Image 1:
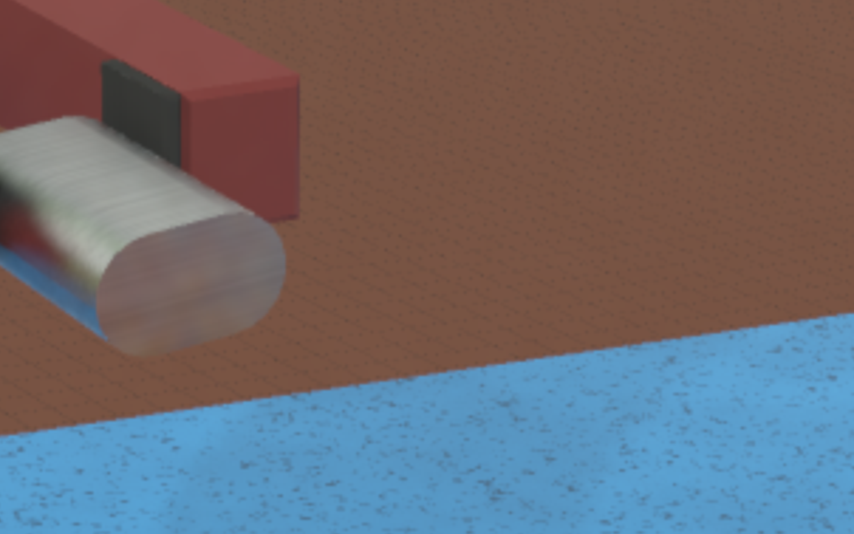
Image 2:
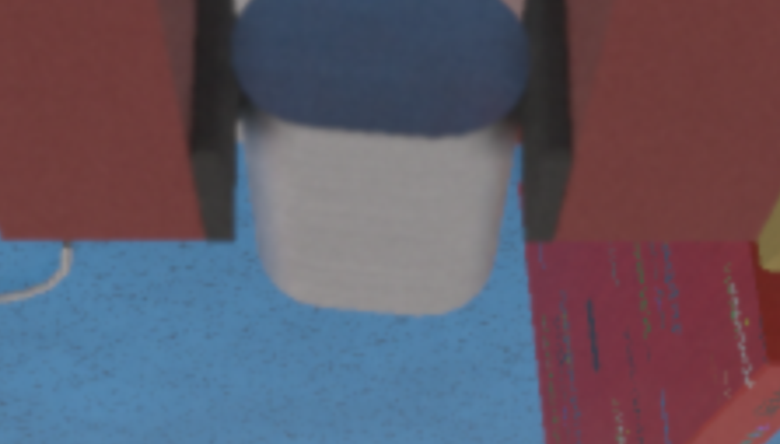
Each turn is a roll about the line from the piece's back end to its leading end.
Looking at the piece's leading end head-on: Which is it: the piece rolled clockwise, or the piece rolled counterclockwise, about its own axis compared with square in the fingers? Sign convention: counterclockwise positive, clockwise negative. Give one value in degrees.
5
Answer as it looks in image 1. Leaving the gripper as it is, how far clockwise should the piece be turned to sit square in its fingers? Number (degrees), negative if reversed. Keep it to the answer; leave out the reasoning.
5
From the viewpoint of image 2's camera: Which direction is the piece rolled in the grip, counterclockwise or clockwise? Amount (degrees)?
clockwise, 5°
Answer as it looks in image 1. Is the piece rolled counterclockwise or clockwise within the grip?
counterclockwise
